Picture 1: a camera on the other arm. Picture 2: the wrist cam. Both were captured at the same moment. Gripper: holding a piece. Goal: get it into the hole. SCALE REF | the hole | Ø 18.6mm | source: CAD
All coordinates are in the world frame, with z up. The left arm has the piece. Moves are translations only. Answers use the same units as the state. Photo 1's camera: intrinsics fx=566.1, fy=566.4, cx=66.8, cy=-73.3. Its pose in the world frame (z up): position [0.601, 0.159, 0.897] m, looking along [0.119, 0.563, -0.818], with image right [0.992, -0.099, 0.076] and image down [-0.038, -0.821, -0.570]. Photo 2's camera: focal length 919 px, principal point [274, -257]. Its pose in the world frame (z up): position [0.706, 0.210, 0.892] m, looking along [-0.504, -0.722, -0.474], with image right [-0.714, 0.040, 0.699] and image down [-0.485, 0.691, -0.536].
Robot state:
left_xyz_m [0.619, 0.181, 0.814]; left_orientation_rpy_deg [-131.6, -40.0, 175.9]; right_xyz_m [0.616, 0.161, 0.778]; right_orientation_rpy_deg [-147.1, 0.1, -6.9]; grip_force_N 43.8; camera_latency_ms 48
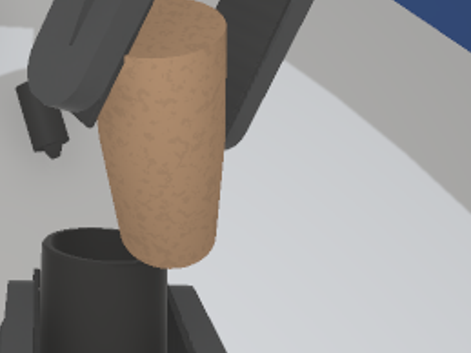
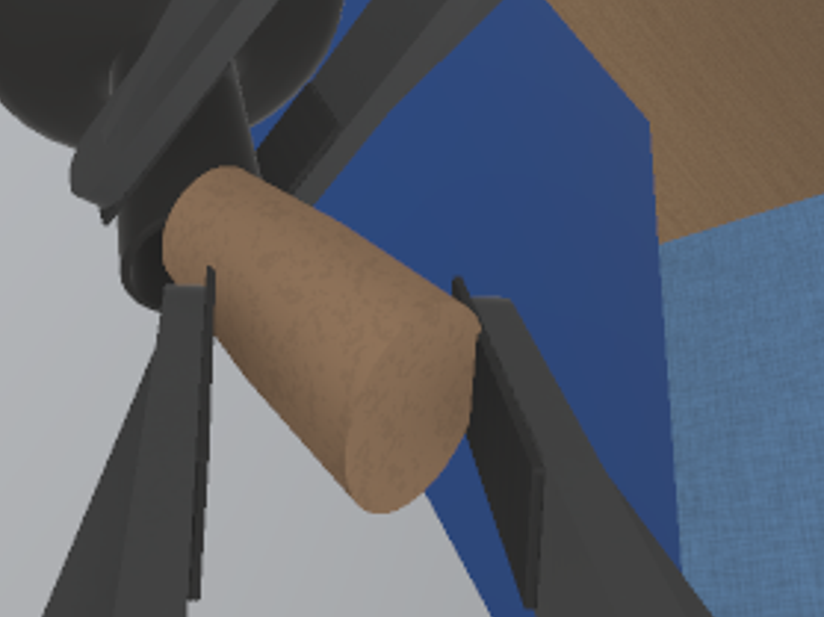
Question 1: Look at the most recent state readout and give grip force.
43.8 N
